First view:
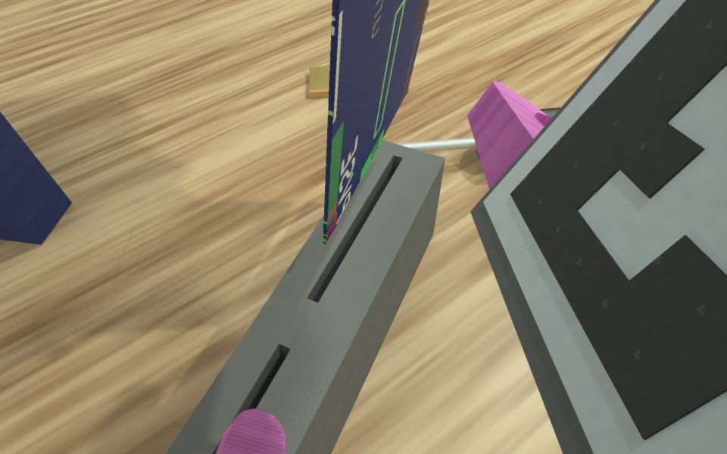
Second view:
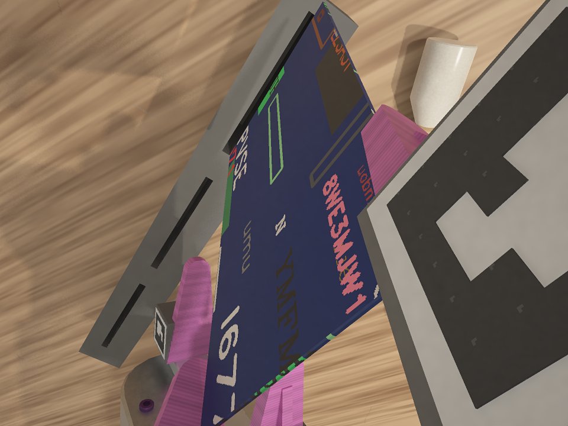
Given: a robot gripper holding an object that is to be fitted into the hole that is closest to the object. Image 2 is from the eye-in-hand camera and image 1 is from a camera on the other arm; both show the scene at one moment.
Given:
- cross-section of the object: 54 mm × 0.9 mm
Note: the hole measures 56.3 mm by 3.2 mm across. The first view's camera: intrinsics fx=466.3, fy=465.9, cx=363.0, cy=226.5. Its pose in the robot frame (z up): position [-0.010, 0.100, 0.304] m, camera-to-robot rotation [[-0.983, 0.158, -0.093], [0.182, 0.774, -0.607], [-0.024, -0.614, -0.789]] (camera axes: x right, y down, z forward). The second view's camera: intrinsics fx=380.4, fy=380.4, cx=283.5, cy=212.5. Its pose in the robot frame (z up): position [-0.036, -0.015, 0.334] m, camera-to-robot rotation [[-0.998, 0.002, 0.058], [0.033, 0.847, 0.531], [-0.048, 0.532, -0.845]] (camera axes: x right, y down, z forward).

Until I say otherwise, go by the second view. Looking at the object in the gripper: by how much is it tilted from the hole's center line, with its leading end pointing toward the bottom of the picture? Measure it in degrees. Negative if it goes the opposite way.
-10.4
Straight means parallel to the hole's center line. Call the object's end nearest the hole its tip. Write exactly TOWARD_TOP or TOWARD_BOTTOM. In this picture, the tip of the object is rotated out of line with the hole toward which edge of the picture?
TOWARD_TOP
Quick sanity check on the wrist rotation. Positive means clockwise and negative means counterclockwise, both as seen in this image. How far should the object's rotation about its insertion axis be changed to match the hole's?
2.1°
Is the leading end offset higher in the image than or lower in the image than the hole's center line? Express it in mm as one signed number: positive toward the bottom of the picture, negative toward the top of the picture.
-5
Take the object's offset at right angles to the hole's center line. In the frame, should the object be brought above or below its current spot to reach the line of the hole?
Below
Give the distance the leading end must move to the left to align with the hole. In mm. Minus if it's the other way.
4
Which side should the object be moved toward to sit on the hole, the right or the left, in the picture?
left
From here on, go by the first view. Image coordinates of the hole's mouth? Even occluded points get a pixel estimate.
(360, 220)
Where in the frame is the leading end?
(369, 160)
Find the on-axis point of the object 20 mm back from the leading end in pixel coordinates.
(378, 106)
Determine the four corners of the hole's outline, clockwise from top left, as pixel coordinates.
(393, 155), (403, 158), (317, 302), (306, 298)
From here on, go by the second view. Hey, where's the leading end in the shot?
(271, 88)
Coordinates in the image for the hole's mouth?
(265, 90)
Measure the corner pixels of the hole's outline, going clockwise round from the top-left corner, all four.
(308, 10), (317, 17), (229, 155), (222, 150)
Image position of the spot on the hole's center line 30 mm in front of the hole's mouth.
(255, 118)
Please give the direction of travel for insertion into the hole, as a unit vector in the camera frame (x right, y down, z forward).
[0.05, -0.53, 0.85]
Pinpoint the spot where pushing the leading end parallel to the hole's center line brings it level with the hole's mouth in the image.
(275, 75)
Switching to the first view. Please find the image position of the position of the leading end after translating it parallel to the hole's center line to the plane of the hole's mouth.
(370, 205)
